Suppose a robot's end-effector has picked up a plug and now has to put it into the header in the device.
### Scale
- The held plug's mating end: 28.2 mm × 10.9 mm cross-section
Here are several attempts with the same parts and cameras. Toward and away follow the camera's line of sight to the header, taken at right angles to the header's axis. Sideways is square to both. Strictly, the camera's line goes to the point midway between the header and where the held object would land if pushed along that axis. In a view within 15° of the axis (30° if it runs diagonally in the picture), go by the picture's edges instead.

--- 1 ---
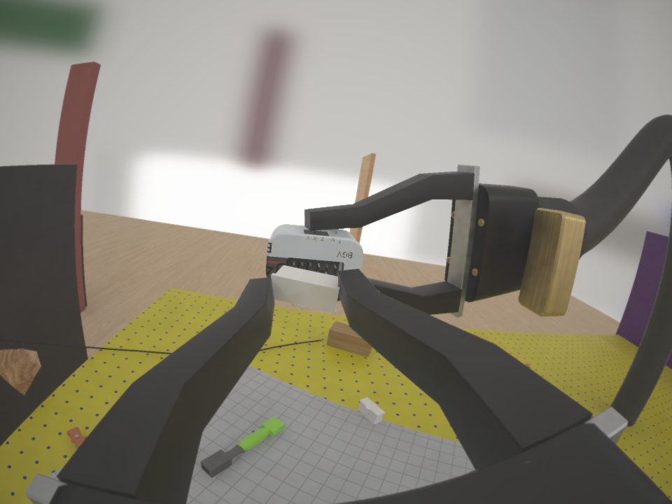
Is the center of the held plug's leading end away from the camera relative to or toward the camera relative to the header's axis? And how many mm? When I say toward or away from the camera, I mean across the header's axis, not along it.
Away, 1.3 mm

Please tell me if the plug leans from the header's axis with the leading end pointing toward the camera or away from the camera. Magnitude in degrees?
Toward, 1 deg

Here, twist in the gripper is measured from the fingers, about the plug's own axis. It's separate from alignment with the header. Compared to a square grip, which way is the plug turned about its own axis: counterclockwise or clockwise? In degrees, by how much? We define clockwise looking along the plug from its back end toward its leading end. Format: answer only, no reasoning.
Clockwise, 13 deg

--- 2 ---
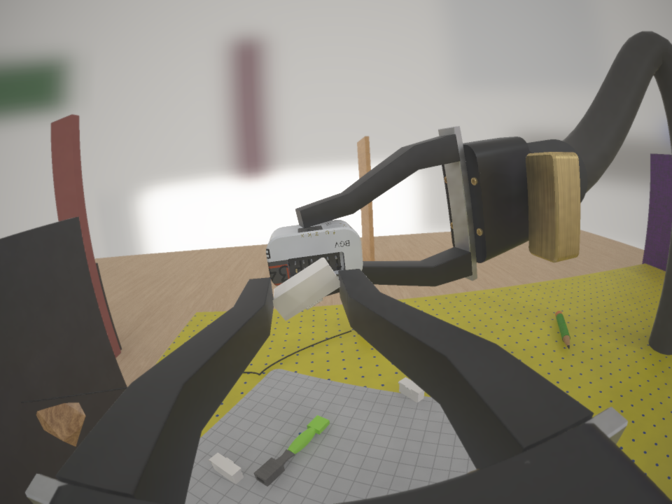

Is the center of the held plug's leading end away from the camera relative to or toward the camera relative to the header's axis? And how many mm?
Away, 2.8 mm

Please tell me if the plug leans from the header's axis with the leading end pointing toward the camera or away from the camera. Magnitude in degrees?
Toward, 1 deg

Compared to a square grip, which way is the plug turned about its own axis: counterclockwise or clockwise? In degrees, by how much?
Counterclockwise, 28 deg

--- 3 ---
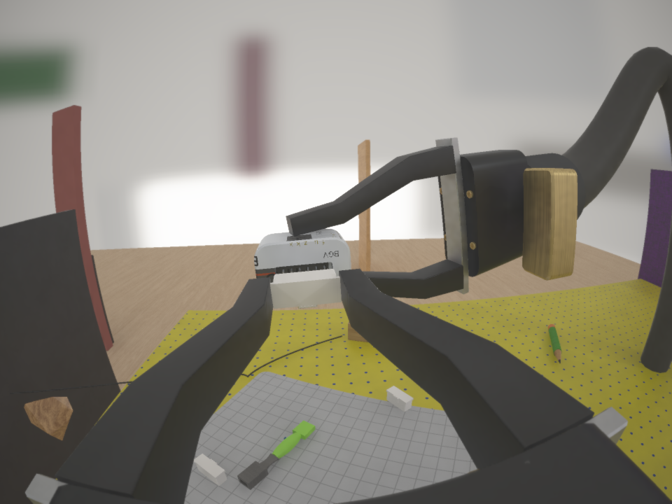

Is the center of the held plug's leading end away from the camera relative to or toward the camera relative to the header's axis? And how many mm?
0.0 mm

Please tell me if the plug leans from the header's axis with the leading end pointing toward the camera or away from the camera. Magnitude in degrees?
0 deg

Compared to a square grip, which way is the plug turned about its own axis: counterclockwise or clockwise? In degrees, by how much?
0 deg

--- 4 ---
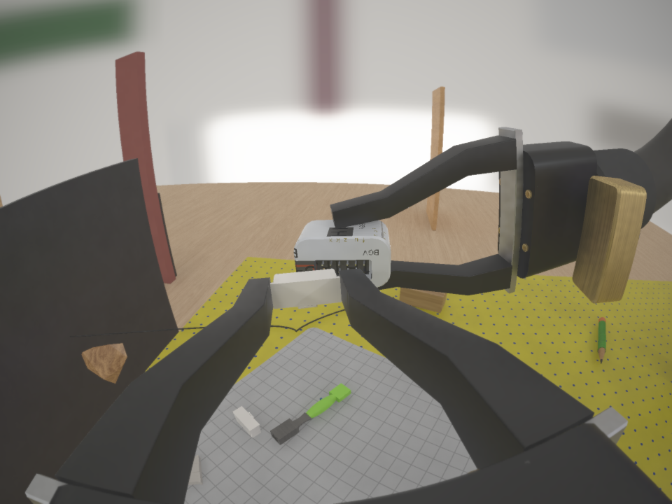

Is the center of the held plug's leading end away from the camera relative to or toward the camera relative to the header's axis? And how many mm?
Away, 4.1 mm

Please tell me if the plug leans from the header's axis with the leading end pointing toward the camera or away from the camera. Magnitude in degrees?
Away, 14 deg

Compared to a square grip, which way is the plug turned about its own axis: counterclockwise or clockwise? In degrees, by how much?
0 deg

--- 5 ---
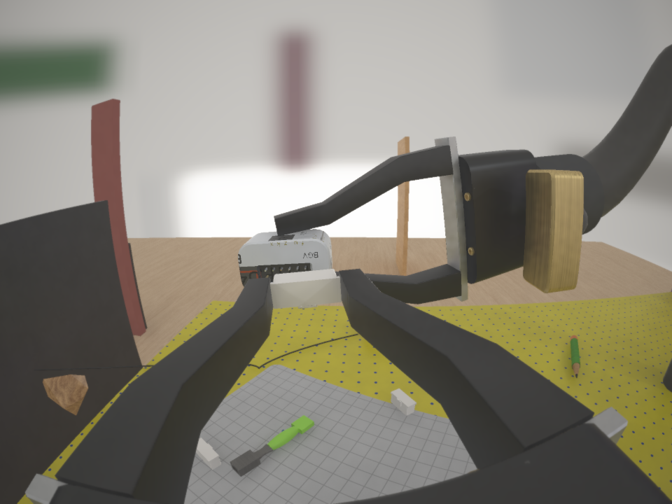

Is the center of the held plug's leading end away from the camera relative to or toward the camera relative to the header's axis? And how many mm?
Toward, 5.2 mm

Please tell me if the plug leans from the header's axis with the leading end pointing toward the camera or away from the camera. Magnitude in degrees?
Away, 4 deg

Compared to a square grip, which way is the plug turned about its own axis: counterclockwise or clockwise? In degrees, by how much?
0 deg

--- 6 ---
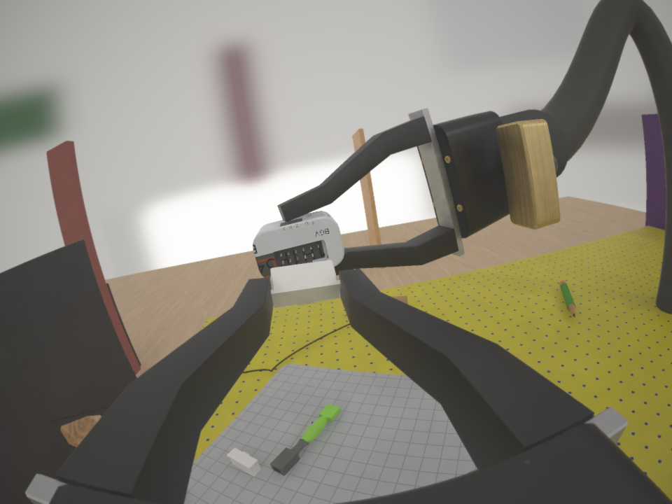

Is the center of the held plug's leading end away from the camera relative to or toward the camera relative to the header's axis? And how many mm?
0.0 mm

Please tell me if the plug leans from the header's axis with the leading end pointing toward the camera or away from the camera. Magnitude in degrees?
Toward, 34 deg

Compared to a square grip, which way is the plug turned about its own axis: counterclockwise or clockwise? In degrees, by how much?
Clockwise, 1 deg

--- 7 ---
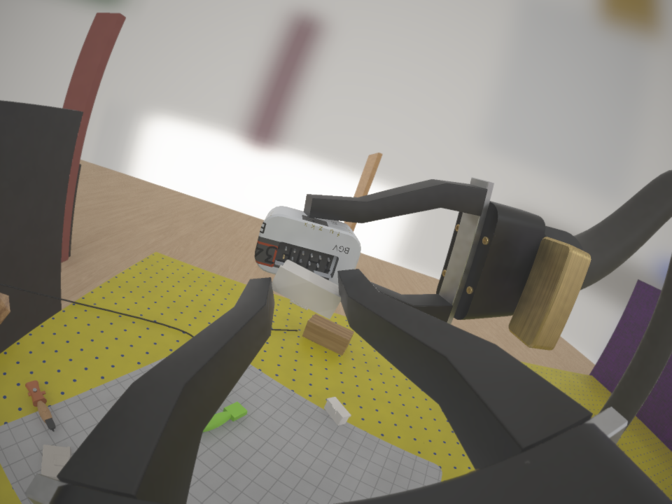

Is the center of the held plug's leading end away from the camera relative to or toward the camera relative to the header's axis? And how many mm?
Away, 10.1 mm

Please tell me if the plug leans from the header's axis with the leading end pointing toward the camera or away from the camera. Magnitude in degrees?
Away, 3 deg

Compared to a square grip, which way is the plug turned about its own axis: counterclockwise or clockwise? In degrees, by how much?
Clockwise, 32 deg

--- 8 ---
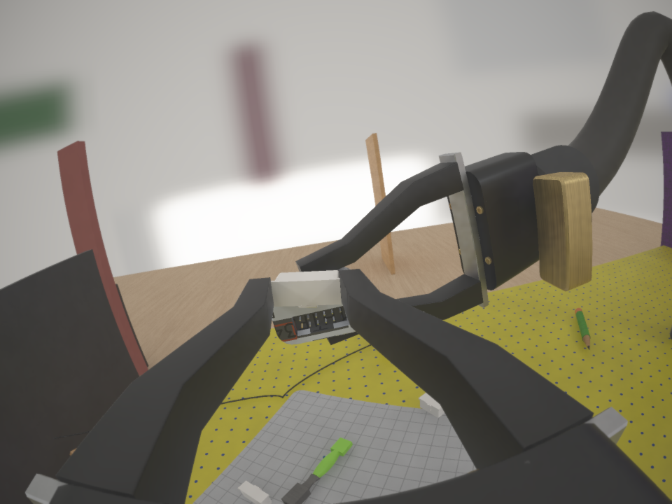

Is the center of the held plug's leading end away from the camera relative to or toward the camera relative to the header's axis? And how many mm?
Toward, 22.6 mm

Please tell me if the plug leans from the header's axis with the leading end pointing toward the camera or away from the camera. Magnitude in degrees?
Away, 1 deg

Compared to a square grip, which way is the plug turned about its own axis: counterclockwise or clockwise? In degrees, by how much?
0 deg
